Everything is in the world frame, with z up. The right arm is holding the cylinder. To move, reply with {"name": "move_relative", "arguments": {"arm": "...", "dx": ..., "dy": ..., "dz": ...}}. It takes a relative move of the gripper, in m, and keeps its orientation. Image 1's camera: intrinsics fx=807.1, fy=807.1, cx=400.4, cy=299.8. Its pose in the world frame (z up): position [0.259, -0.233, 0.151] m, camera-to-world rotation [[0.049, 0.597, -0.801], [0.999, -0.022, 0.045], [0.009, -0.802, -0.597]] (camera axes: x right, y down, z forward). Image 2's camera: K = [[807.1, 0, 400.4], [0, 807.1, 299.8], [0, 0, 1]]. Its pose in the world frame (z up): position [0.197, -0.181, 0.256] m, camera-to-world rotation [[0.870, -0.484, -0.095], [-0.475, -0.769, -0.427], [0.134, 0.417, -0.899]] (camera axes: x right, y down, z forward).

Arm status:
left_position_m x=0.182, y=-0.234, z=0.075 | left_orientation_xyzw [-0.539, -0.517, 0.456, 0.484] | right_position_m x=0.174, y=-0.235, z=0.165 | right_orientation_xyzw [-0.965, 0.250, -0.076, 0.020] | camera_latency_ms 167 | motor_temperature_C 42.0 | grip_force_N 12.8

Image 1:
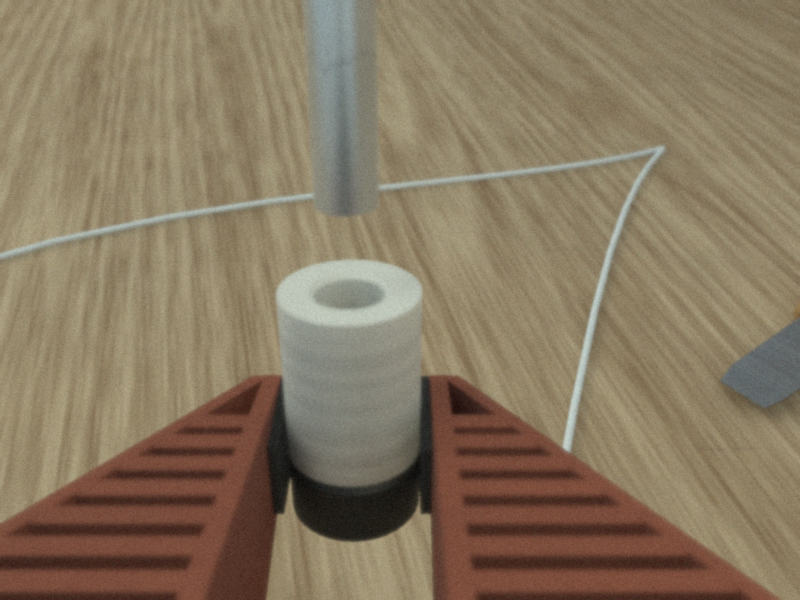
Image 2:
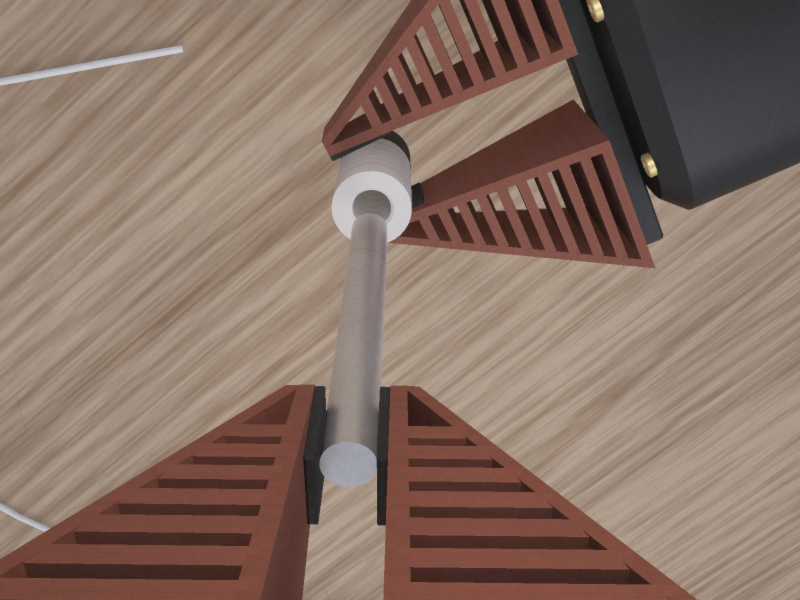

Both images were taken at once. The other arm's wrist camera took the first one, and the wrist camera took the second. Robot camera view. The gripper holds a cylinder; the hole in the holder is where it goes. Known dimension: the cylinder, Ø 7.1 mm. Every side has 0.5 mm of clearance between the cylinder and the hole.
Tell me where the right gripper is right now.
x=0.174, y=-0.235, z=0.165
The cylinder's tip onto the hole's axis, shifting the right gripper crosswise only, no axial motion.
{"name": "move_relative", "arguments": {"arm": "right", "dx": 0.000, "dy": 0.000, "dz": 0.000}}
